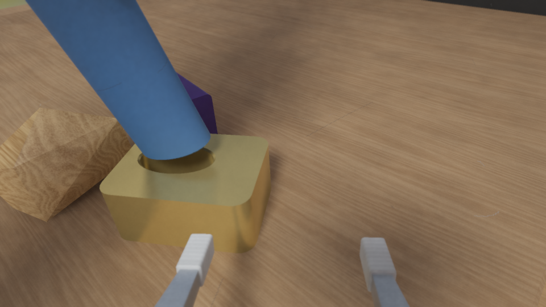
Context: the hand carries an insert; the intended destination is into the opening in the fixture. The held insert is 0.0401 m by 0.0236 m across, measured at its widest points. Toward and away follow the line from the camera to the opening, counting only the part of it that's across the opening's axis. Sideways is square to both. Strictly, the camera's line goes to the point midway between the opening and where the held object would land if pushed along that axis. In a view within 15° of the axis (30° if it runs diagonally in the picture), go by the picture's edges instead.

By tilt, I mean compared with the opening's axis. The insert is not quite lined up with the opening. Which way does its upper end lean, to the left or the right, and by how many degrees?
To the left, 16°
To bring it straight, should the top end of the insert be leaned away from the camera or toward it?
Lean it 3 degrees away from the camera.
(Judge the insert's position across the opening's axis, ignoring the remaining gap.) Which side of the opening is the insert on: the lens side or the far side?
the far side
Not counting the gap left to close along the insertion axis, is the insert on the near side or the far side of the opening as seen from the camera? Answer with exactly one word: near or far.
far
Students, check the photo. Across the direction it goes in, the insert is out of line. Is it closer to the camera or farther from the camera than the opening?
Farther
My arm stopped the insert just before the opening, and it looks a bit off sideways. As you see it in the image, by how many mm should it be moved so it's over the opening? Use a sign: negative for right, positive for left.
+1.9 mm
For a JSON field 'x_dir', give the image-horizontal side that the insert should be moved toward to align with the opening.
left
